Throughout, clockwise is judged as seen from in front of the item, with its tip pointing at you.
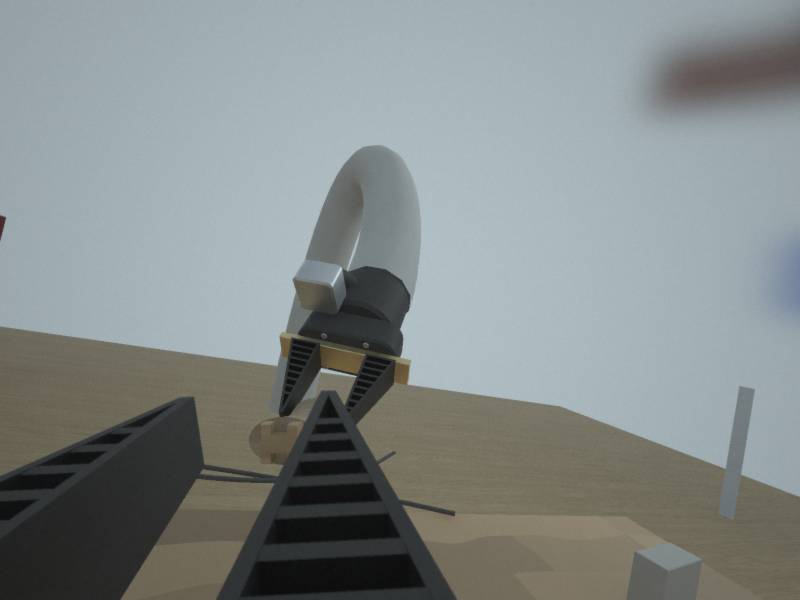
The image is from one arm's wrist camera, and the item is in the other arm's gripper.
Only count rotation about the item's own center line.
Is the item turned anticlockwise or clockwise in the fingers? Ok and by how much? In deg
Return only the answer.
12° anticlockwise
